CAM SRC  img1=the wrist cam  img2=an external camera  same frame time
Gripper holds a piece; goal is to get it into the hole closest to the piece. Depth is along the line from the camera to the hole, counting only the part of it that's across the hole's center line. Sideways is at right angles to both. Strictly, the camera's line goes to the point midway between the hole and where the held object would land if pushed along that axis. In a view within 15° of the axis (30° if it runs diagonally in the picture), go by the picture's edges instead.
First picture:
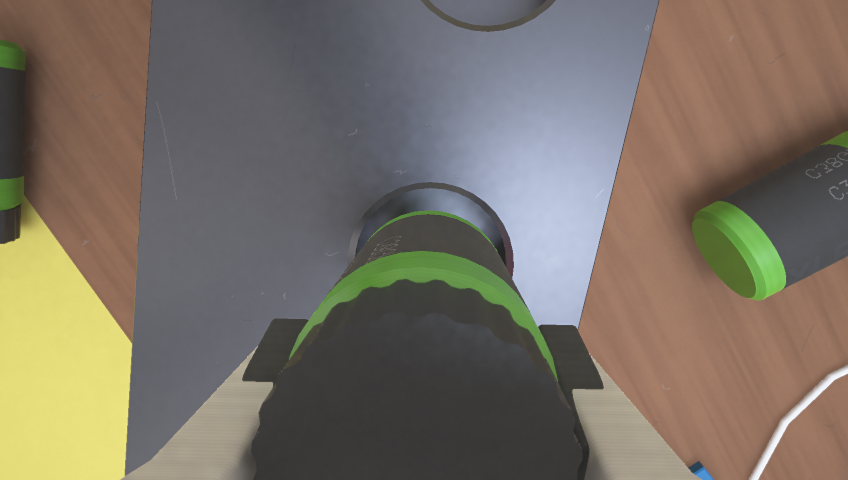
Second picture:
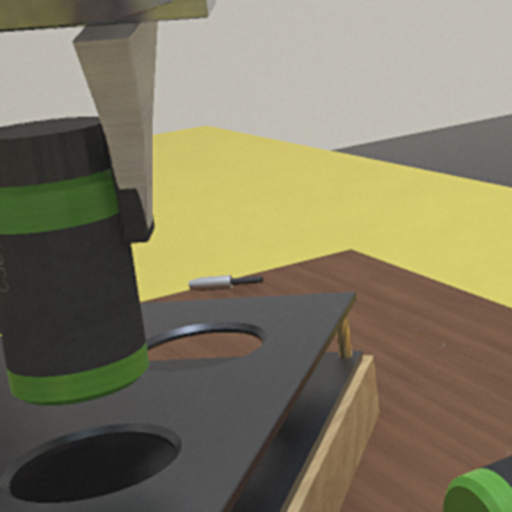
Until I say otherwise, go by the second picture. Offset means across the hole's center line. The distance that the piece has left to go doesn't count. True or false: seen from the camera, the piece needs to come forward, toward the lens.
True
